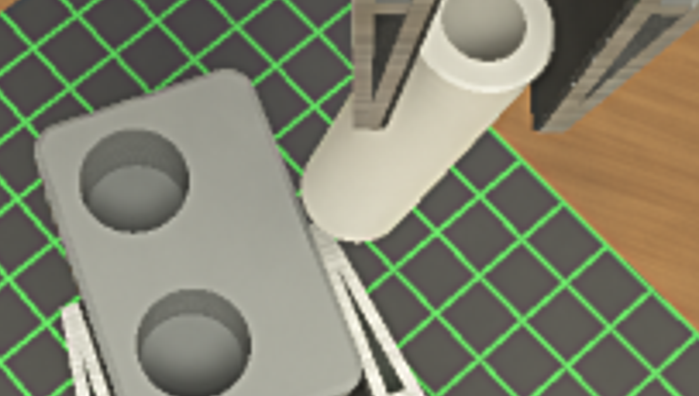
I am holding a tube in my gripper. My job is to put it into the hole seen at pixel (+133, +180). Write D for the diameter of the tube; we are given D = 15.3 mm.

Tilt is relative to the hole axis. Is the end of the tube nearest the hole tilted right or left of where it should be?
left

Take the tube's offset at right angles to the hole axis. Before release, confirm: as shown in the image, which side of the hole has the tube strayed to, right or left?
Right

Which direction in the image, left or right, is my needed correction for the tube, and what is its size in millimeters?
Left, 31.5 mm
